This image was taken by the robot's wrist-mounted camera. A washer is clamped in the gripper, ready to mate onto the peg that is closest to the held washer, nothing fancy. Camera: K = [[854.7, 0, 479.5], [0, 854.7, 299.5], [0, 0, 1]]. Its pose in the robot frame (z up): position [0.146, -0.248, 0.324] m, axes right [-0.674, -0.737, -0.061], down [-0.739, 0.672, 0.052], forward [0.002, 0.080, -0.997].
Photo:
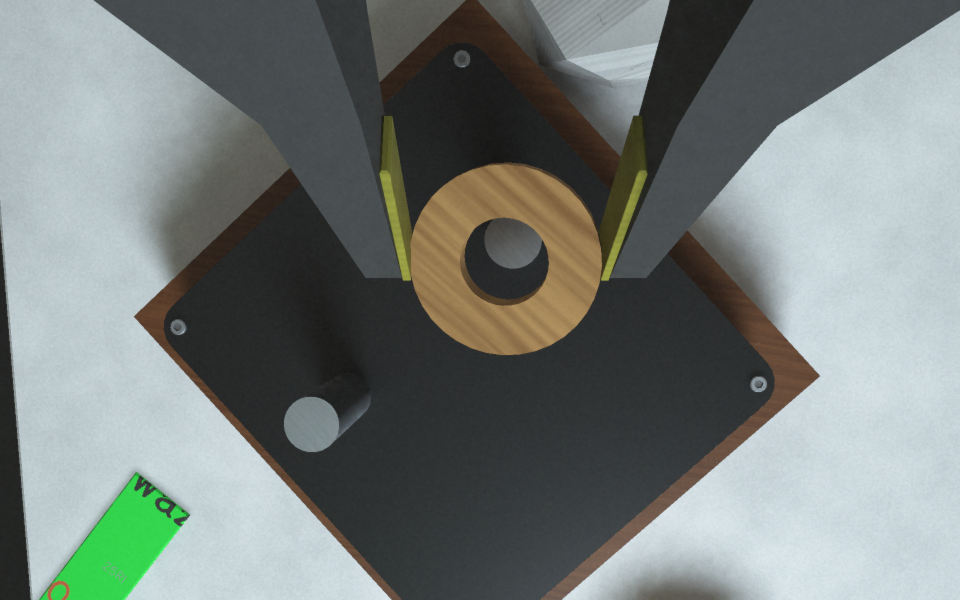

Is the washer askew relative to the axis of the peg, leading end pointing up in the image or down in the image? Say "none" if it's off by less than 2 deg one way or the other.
up
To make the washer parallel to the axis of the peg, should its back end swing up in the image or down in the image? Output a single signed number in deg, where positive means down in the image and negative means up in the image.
-10.1
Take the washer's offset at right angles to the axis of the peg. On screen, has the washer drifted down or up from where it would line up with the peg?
Down
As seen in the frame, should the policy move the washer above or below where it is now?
Above
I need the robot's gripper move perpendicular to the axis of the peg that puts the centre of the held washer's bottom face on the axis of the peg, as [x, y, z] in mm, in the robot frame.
[2.3, -3.0, 0.0]
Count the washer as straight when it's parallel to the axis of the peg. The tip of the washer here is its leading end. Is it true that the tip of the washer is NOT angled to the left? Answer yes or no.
yes
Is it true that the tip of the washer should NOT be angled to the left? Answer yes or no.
no
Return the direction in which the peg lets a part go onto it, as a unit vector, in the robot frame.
[0.00, 0.00, -1.00]
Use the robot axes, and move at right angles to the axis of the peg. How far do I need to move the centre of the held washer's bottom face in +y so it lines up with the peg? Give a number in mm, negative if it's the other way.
-3
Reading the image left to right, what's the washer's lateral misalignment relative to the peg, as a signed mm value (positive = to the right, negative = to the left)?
-1 mm
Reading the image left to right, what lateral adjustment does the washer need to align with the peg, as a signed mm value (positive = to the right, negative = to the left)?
+1 mm
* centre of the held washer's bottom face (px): (507, 257)
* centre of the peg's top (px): (513, 239)
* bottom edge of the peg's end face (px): (513, 268)
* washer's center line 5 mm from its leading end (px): (504, 261)
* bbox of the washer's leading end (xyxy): [415, 162, 601, 346]
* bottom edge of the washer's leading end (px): (509, 347)
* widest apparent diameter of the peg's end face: 57 px
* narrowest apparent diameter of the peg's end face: 57 px
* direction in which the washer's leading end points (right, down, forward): [0.15, -0.23, 0.96]
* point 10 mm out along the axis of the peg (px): (512, 238)
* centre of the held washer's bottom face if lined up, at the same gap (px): (510, 238)
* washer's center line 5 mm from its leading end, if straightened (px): (506, 257)
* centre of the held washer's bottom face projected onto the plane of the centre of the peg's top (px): (509, 256)
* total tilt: 11.4 deg
